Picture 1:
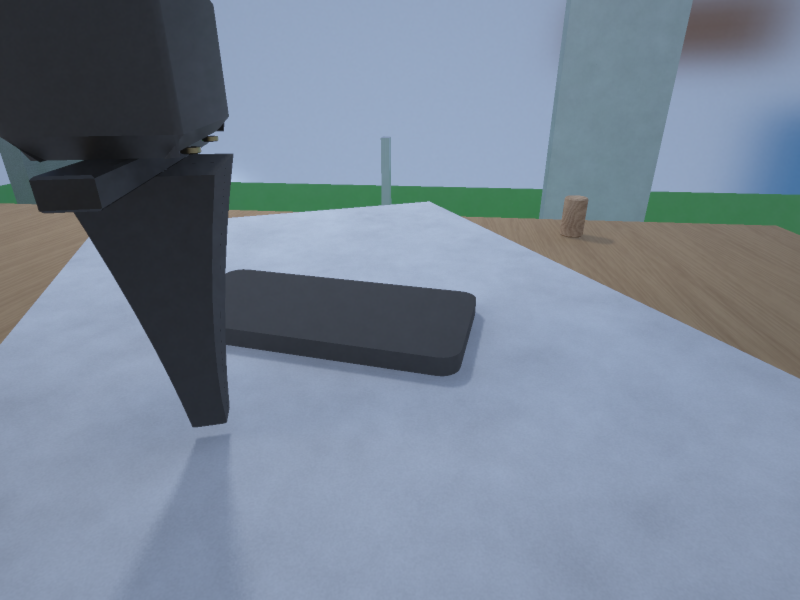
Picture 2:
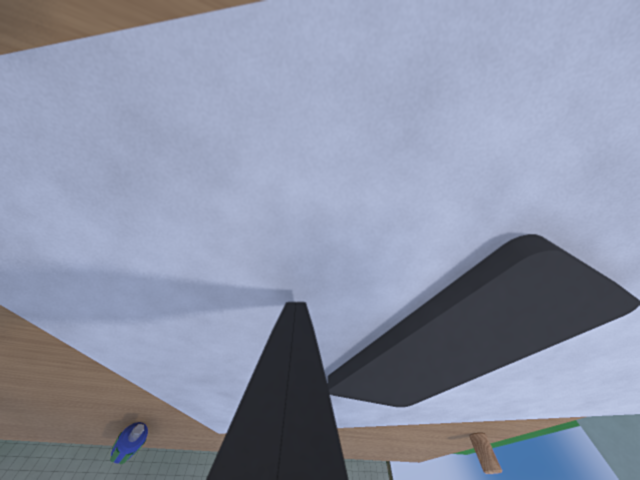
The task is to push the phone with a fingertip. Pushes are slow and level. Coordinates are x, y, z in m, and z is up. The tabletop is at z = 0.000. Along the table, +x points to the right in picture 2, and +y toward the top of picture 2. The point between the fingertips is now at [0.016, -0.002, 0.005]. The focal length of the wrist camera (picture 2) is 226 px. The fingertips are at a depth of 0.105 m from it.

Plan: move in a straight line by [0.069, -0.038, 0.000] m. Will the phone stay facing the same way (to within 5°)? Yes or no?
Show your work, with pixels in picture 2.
The push goes from [296, 307] to [422, 346].
In picture 2, it goes mostly right.
The center of mass is at [442, 352].
The push's line passes through the center of mass.
Pushing right, through the center of mass, slides it with almost no turn.
Answer: Yes
